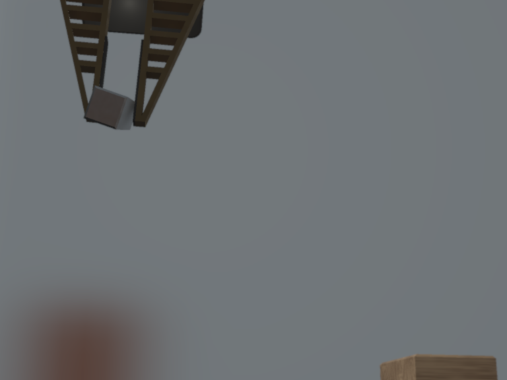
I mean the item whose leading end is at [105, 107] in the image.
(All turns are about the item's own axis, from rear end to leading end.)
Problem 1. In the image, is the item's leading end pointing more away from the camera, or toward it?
Toward
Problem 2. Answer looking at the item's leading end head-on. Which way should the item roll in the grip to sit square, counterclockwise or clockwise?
Counterclockwise
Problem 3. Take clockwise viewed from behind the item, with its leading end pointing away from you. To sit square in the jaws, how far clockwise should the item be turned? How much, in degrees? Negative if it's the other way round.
14
